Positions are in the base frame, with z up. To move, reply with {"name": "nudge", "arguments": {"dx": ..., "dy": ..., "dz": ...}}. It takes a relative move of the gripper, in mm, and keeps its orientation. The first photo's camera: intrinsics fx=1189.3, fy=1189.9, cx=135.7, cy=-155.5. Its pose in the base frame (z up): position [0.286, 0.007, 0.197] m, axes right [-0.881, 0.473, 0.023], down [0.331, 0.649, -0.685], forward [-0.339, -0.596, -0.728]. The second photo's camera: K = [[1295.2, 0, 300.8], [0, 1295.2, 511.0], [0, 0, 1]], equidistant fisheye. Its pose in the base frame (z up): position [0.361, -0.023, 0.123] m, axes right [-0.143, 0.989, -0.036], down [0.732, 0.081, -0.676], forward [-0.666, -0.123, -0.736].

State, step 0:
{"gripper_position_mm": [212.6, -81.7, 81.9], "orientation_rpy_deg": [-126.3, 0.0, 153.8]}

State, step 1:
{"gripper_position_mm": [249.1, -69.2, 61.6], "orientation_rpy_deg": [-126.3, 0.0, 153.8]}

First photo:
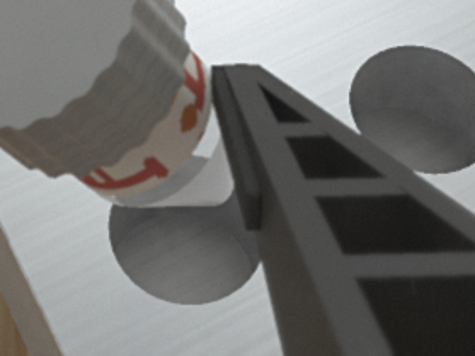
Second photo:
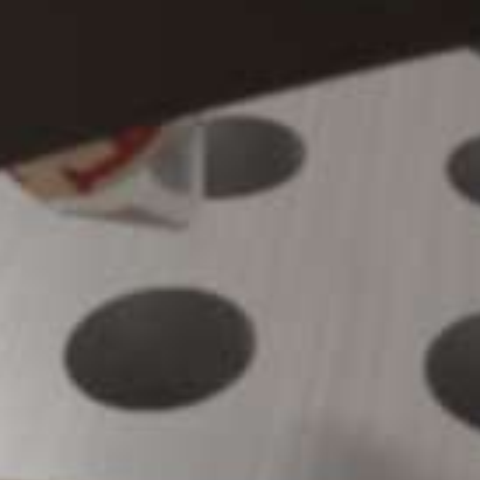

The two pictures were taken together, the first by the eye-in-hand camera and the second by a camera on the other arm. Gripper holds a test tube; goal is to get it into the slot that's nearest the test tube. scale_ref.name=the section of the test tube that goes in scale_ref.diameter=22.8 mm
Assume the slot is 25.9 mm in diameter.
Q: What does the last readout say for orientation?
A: [-126.3, 0.0, 153.8]
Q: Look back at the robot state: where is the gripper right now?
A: [249.1, -69.2, 61.6]
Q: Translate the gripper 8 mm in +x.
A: {"name": "nudge", "arguments": {"dx": 8.0, "dy": 0.0, "dz": 0.0}}
